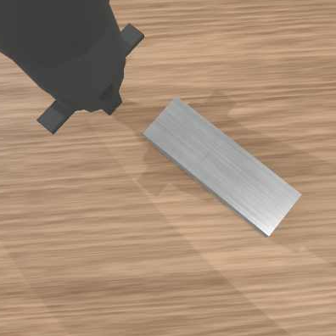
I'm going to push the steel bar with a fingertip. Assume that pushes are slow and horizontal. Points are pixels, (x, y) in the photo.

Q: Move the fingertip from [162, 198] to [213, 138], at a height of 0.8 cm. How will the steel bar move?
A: It slides, and turns clockwise by about 35° (seen from above).
